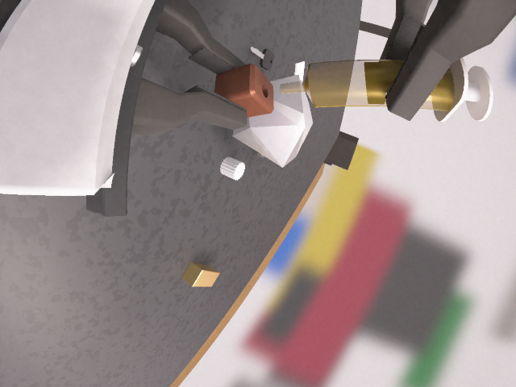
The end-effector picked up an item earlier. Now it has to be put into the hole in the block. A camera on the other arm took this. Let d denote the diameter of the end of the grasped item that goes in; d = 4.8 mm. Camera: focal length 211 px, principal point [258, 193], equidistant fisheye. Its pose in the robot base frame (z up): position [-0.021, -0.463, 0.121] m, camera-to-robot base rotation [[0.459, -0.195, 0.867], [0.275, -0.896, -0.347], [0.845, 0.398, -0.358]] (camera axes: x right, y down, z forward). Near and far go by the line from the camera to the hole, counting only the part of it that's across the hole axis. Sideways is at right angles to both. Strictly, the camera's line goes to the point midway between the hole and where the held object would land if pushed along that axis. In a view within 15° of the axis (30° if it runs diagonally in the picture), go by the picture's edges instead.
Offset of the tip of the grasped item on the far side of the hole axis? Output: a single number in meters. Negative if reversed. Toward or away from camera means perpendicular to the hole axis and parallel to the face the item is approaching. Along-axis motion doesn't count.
-0.003
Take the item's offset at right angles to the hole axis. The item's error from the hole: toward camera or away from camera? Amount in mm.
Toward camera, 3 mm.
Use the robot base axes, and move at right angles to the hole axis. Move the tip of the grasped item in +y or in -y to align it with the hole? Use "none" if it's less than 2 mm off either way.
none
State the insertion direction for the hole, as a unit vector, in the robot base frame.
[-0.04, -0.41, -0.91]
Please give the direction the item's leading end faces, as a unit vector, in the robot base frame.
[0.00, -0.35, -0.94]
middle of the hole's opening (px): [265, 91]
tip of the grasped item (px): [281, 88]
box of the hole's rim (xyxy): [262, 84, 267, 97]
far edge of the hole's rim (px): [267, 90]
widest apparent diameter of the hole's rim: 14 px
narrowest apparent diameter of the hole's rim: 5 px
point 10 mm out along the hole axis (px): [287, 86]
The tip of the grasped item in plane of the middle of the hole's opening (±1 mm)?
no
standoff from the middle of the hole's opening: 0.008 m
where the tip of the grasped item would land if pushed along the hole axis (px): [262, 92]
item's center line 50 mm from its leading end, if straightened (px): [406, 77]
